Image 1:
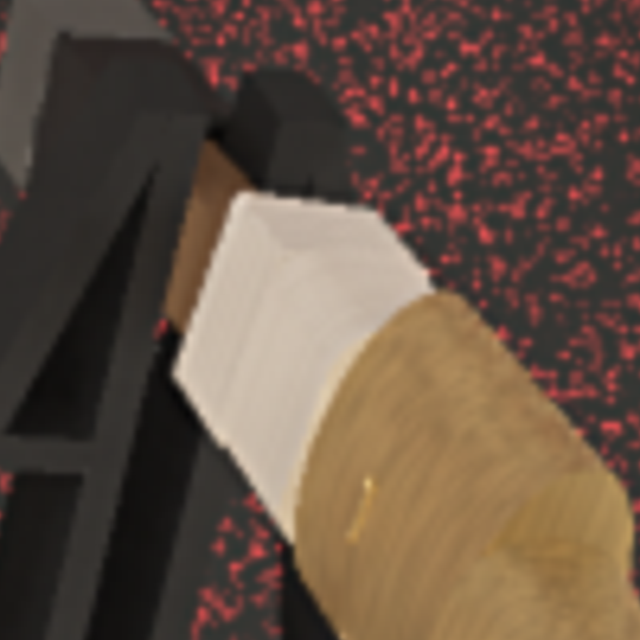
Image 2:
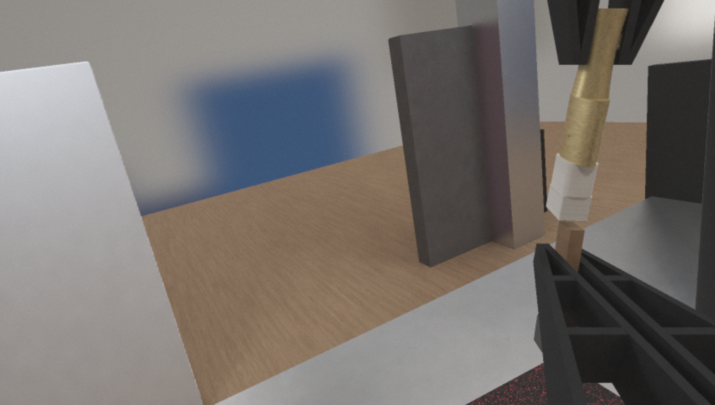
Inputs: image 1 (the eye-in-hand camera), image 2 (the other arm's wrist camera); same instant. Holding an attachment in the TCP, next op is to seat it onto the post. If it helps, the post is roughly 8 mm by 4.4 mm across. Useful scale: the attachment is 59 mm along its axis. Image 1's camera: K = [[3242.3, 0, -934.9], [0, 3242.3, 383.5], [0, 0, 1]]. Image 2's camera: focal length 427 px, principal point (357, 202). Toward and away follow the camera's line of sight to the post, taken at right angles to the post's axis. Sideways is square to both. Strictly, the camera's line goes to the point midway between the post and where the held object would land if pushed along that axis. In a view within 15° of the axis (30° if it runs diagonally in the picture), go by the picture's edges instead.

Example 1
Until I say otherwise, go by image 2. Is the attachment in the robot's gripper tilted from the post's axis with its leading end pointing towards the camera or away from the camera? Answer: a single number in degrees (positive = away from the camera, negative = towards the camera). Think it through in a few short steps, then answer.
If it were straight, the attachment would be seen about 73° from end-on
It's seen about 70° from end-on
Its rear end leans 73 - 70 = 3° towards the camera, so its leading end points away from the camera
Final answer: 3
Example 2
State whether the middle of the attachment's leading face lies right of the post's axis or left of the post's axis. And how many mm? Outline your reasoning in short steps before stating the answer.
Leading end at (565, 214), post at (571, 225)
Gap along the axis ≈ 3.0 mm
Pushed straight on, it lands at (564, 222)
Its miss has a component of 7.9 px left
Scale that way ≈ 3.51 px/mm
Offset = 7.9 / 3.51 = 2.3 mm
Final answer: Left, 2.3 mm
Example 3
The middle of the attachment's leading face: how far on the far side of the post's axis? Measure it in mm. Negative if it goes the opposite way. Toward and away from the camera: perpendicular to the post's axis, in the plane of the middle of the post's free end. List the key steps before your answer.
Image 2: leading end at (565, 214), post at (571, 225)
Image 1: leading end at (273, 293), post at (265, 317)
Let g be the gap along the axis, d the offset away from image 2's camera, and s the offset to the right in image 2
s ≈ -2.2 mm
In image 2 it looks 3.4 mm out along the axis: 0.95 g + 0.31 d = 3.4
In image 1 it looks 1.2 mm across the axis (right is positive): 0.96 d + 0.28 s = 1.2
Solving: g = 3.0 mm, d = 1.9 mm
Final answer: 1.9
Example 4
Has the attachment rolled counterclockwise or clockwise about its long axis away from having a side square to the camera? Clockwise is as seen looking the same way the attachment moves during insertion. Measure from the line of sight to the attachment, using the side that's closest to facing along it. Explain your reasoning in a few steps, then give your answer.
Across its leading end, its midline runs from (551, 213) to (579, 214)
Square to the camera, that would run from (550, 211) to (580, 216)
So it's rolled about 23° counterclockwise
Final answer: Counterclockwise
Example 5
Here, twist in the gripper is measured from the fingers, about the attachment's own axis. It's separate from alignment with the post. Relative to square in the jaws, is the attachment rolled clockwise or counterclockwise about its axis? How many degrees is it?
Clockwise, 9°
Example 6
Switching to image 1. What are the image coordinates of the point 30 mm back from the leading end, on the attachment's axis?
(471, 565)
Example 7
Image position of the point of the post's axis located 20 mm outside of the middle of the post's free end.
(388, 465)
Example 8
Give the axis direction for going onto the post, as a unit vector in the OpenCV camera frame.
[0.01, -0.41, 0.91]
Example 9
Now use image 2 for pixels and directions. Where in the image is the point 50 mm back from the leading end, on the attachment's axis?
(599, 47)
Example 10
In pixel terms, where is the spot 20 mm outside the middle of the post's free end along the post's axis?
(581, 163)
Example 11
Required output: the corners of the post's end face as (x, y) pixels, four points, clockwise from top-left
(558, 221), (572, 221), (584, 230), (570, 230)
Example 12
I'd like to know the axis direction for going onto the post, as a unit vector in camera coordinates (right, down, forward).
[0.00, 0.96, 0.29]
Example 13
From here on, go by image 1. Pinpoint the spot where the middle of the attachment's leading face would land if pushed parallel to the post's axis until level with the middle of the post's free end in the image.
(256, 273)
